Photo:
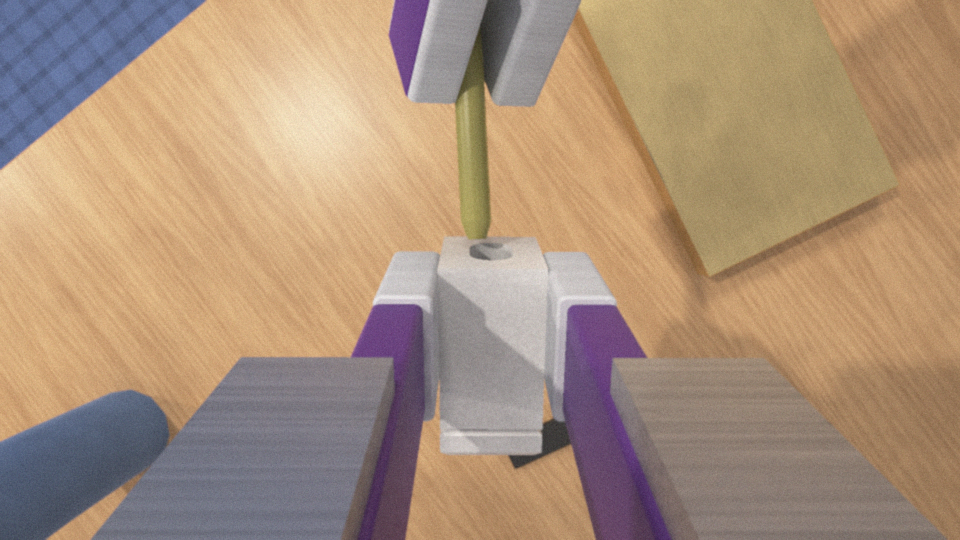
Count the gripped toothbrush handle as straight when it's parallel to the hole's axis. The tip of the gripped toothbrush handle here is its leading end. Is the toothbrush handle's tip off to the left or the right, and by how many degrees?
The right, 3°
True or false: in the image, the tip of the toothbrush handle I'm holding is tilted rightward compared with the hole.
True
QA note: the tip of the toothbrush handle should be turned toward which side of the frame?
Left
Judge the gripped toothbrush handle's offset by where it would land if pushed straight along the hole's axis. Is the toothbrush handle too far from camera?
Yes
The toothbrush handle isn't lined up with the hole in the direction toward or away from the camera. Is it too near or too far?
Too far
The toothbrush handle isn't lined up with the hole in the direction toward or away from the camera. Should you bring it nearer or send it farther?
Nearer
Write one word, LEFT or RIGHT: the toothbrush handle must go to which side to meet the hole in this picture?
RIGHT
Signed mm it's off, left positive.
3.1 mm
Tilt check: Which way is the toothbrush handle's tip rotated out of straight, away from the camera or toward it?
The tip is rotated 14° toward the camera.
